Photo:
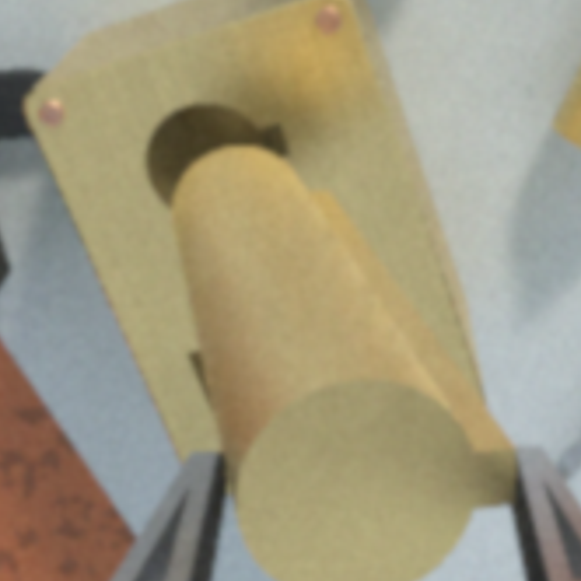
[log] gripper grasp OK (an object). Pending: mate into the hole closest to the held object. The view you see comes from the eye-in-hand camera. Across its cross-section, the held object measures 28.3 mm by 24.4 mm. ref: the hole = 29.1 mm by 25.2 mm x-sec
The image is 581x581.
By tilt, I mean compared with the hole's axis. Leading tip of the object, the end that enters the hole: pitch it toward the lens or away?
Toward the lens
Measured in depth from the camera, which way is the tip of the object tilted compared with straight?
Away from the camera
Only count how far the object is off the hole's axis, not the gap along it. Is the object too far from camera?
No
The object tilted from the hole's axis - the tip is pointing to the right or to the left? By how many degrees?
9° left
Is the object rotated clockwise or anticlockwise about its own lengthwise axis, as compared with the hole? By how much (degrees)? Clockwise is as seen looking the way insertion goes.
18° clockwise
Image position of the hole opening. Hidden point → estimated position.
(208, 163)
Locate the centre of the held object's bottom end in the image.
(240, 213)
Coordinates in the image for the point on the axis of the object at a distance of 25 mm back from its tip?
(256, 251)
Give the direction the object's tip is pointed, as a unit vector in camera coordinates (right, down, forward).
[-0.20, -0.30, 0.93]
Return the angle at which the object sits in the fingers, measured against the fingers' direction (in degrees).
12
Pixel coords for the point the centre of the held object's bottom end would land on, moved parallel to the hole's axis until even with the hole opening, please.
(252, 162)
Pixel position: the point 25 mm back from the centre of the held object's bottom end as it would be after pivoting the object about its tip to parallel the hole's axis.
(227, 264)
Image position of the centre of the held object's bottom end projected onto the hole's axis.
(190, 214)
